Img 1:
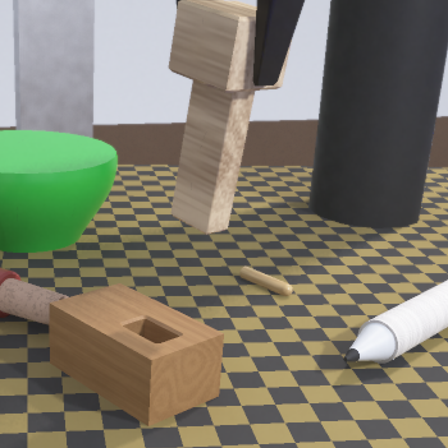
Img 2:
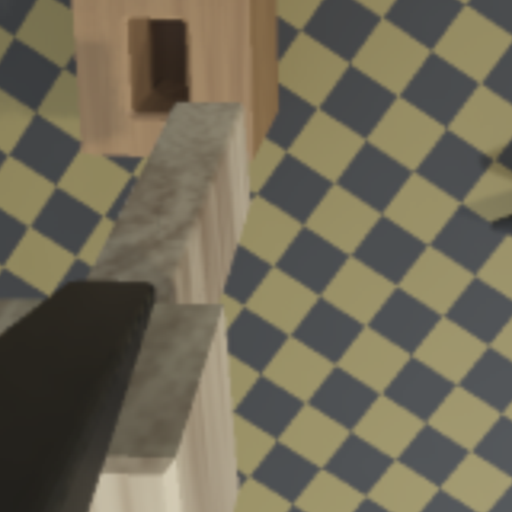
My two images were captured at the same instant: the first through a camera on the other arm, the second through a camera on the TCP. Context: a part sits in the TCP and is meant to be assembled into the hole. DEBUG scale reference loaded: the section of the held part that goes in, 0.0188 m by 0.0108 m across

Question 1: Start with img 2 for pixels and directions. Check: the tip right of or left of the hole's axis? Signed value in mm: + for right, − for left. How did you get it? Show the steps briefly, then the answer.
Tip at (214, 152), hole at (156, 68)
Gap along the axis ≈ 35.4 mm
Pushed straight in, it lands at (261, 72)
Its miss has a component of 104.9 px right
Scale that way ≈ 5.17 px/mm
Offset = 104.9 / 5.17 = 20.3 mm
=> 20.3
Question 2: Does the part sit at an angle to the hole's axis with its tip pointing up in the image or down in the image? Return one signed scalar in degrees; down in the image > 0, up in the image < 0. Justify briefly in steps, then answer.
Tip at (214, 152)
30 mm back along its center line: (165, 274)
If it were straight, that would be at (156, 250)
The difference has a component of 25.3 px down in the image
At about 6.9 px/mm, that's 25.3 / 6.9 = 3.7 mm
Its rear end leans asin(3.7 / 30) = 7° that way, so its tip points up in the image
=> -7
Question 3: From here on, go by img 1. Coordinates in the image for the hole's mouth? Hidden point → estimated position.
(150, 328)
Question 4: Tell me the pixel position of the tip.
(198, 223)
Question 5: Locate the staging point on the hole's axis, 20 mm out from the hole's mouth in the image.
(153, 276)
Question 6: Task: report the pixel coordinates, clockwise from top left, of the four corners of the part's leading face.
(172, 216), (191, 212), (224, 230), (206, 234)
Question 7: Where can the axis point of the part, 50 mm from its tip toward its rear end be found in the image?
(224, 81)
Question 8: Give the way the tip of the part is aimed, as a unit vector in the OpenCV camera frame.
[-0.15, 0.88, 0.46]
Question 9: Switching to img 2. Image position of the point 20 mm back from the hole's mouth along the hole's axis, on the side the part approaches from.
(121, 109)
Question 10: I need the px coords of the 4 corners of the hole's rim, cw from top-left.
(125, 19), (183, 21), (187, 117), (130, 114)
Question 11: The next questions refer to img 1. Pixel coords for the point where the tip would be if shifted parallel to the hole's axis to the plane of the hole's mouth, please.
(192, 315)
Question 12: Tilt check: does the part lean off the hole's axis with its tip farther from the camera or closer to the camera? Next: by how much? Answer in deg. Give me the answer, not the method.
farther, 4 deg
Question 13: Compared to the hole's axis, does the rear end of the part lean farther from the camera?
no
